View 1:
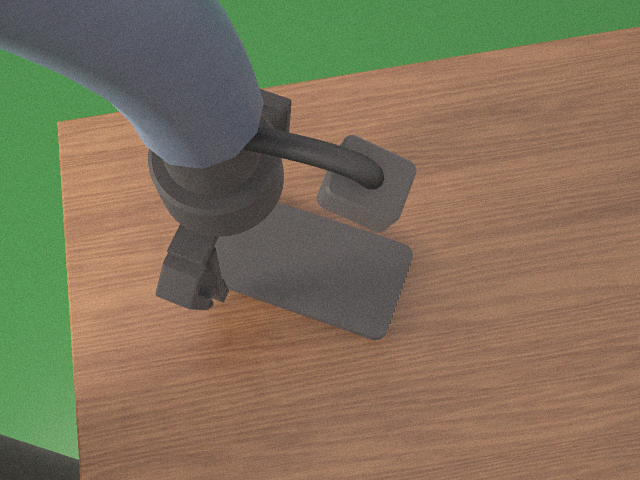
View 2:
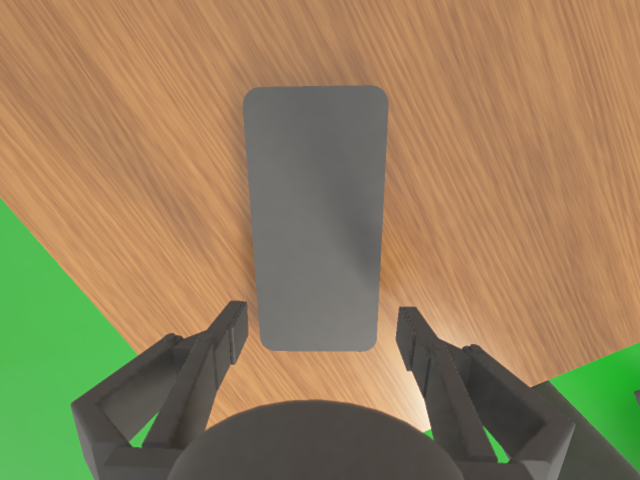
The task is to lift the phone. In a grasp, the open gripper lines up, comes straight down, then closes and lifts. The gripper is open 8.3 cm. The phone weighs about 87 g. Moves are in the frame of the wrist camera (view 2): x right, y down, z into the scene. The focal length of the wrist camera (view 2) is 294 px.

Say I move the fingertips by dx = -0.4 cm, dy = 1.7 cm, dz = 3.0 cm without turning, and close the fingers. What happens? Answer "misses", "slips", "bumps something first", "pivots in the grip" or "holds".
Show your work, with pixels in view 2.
Open fingertips: [253, 331] and [378, 336]
Their height above the table: 0.4 cm
Way in: clear.
The fingers overlap it by 0.6 cm from their tips.
Width at the pads: 7.4 cm
Once gripped, the pads press on it head-on.
Weight: about 87 g
Center of mass: [317, 233], 7.0 cm horizontally from the middle of where it's gripped
The pads can hold that.
Answer: holds

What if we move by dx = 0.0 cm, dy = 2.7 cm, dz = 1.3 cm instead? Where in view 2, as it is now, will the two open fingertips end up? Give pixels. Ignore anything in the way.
[253, 357] and [391, 362]

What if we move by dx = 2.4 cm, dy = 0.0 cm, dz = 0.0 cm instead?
[290, 318] and [439, 323]

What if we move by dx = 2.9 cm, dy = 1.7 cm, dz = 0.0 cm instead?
[300, 348] and [449, 354]

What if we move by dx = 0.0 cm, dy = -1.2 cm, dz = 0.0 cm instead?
[248, 296] and [396, 301]

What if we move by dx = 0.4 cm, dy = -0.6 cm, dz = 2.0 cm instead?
[262, 299] and [395, 304]

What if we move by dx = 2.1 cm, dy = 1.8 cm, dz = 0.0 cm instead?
[286, 349] and [435, 354]
